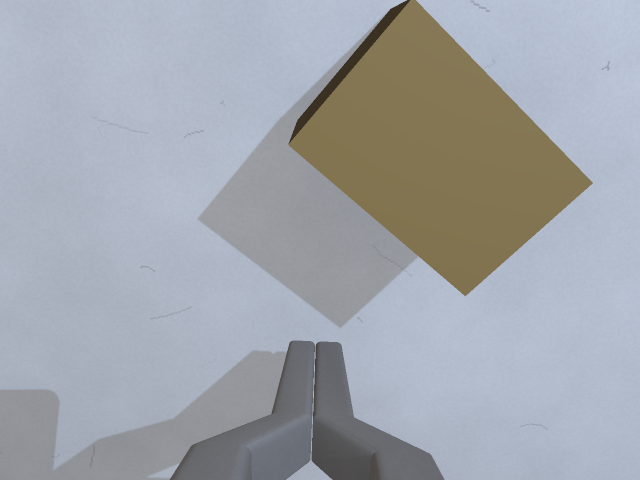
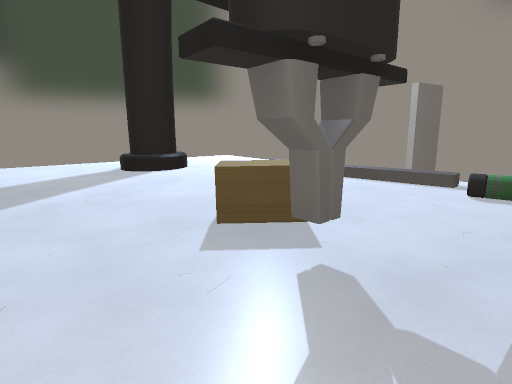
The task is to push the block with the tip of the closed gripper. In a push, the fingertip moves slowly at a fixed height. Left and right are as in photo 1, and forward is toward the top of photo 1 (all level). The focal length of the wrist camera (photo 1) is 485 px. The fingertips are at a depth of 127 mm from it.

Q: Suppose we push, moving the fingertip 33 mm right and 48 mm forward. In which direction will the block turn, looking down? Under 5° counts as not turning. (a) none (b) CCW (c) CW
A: b

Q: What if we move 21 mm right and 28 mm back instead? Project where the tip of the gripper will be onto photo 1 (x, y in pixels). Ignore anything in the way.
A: (390, 446)

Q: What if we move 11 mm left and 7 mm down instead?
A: (273, 347)
